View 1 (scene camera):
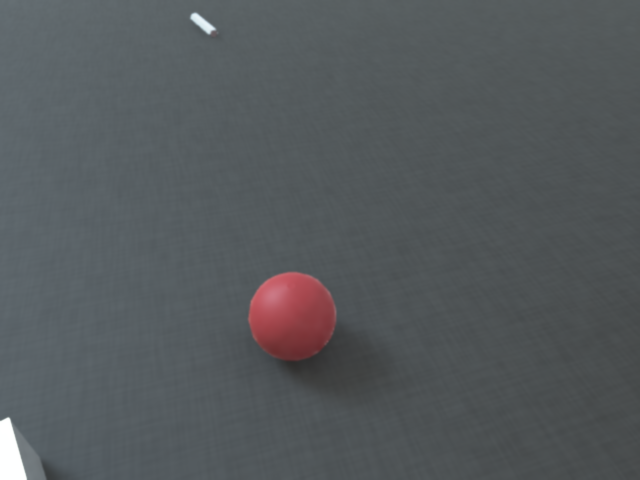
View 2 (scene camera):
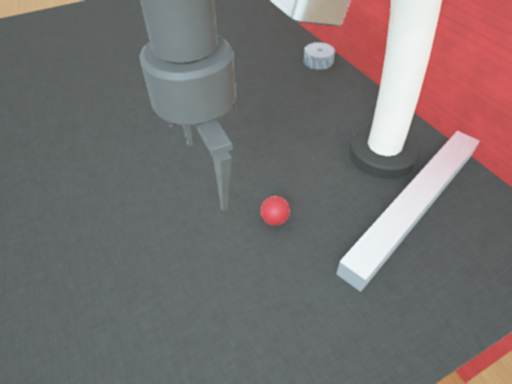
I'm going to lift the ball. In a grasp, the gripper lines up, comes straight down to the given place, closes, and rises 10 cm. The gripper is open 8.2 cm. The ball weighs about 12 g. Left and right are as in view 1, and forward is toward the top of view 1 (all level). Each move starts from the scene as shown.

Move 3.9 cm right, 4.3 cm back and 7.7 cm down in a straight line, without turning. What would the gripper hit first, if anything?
Nothing

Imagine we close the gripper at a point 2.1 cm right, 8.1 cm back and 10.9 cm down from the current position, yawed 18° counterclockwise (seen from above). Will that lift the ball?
Yes.

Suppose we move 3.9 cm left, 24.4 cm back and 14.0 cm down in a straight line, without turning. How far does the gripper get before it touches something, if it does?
About 24.0 cm

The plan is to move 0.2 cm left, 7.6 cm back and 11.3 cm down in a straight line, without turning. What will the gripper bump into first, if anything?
The ball
